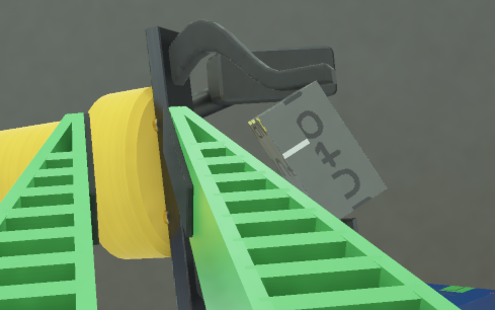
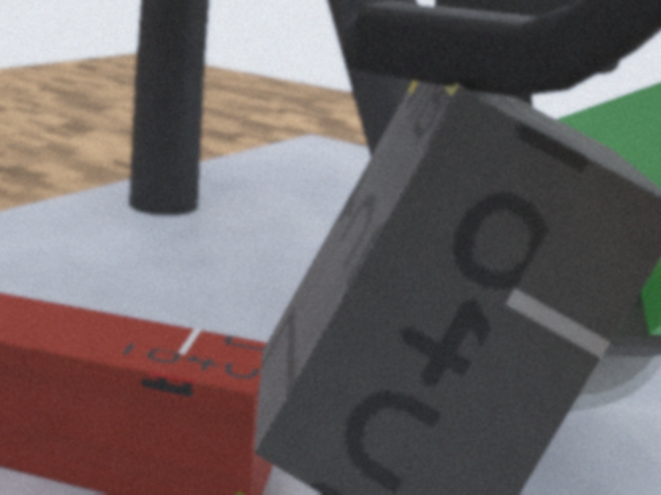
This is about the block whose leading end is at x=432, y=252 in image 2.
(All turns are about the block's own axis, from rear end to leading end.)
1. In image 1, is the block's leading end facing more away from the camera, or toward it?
toward

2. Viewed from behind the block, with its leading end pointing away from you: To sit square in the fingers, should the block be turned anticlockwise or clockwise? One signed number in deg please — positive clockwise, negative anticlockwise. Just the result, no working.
-26

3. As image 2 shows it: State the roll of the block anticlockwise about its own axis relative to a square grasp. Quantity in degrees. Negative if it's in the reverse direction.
-26

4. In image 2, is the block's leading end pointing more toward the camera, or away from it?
away
